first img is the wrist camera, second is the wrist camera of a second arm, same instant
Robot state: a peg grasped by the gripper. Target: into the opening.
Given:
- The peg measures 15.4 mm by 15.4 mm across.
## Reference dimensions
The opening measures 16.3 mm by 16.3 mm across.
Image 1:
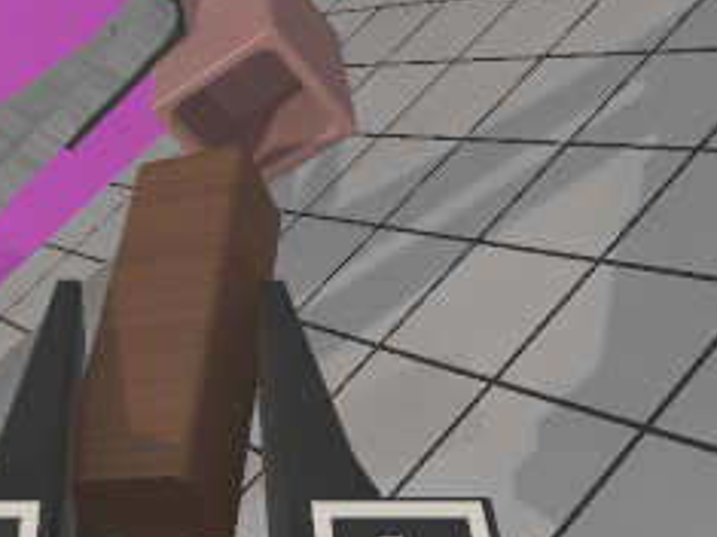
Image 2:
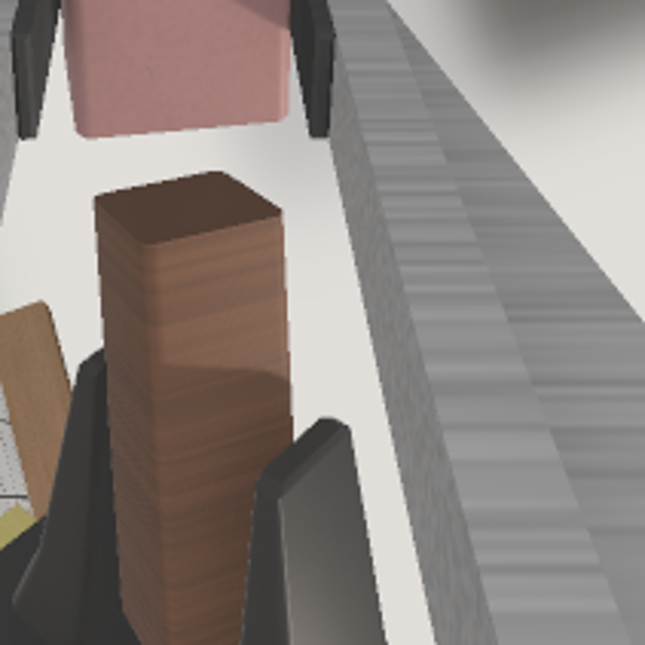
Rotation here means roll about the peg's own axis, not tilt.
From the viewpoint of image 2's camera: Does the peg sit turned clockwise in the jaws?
yes
